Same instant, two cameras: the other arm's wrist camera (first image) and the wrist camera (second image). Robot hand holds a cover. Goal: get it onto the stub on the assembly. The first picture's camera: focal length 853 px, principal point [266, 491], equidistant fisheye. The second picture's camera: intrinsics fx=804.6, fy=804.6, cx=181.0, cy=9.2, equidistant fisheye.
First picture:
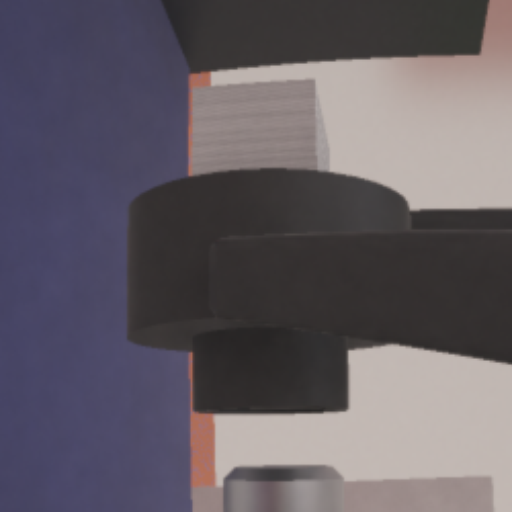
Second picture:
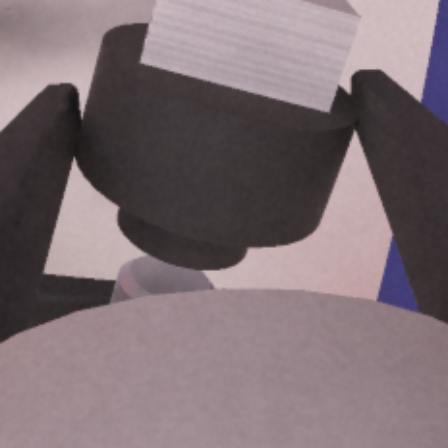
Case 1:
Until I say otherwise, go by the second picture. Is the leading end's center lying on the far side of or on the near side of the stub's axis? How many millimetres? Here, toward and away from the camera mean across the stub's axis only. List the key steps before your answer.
The second picture: leading end at [182, 233], stub at [170, 277]
The first picture: leading end at [271, 411], stub at [283, 466]
Let g be the gap along the axis, d the offset away from the second picture's camera, and s the offset to the right in the second picture
s ≈ -0.4 mm
In the second picture it looks 9.0 mm out along the axis: 0.85 g + 0.52 d = 9.0
In the first picture it looks -2.0 mm across the axis (right is positive): -0.97 d + 0.25 s = -2.0
Solving: g = 9.4 mm, d = 2.0 mm
Answer: far side, 2.0 mm
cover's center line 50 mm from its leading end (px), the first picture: [267, 133]
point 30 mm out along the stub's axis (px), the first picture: [281, 292]
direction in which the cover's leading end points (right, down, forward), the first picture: [0.01, 1.00, 0.05]
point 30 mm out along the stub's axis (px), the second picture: [211, 145]
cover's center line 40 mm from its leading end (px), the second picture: [241, 45]
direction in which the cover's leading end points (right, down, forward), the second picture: [-0.27, 0.94, 0.22]
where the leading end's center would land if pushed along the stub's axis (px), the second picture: [170, 271]
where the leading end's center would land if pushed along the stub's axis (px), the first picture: [271, 466]

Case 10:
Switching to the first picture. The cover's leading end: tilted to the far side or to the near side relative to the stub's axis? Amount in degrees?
near side, 1 degree
